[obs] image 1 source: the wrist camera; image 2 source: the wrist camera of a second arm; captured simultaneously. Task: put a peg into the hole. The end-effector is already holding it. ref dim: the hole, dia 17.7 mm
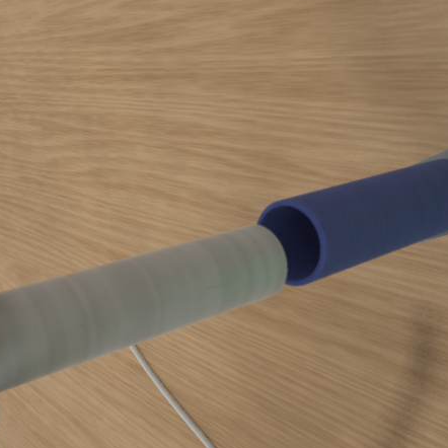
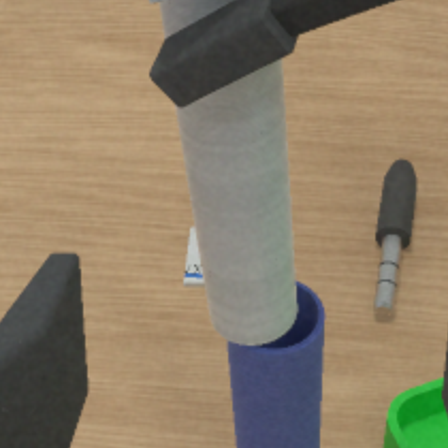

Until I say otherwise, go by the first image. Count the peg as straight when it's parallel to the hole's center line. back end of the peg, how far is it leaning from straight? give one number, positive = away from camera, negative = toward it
+2°
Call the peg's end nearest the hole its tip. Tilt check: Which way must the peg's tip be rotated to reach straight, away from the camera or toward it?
The tip must be rotated 2° away from the camera.
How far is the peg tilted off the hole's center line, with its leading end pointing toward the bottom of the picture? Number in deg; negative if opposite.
1
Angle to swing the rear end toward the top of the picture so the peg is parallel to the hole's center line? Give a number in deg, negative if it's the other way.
-1
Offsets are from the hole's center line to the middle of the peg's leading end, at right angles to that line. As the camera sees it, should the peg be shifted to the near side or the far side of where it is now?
the near side
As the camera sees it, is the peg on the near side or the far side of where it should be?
the far side
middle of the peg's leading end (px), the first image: (258, 261)
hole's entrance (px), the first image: (287, 243)
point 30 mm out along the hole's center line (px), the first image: (188, 275)
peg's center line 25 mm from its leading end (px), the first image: (172, 287)
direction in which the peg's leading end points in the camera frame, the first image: [0.84, -0.24, 0.48]
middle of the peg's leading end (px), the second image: (253, 310)
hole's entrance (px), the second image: (274, 313)
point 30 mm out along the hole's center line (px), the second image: (272, 208)
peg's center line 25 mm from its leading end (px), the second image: (243, 221)
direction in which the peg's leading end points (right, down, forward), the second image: [0.03, 0.54, 0.84]
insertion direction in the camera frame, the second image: [-0.01, 0.55, 0.84]
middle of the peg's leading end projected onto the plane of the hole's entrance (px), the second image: (254, 327)
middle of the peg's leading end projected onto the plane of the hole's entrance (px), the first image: (274, 255)
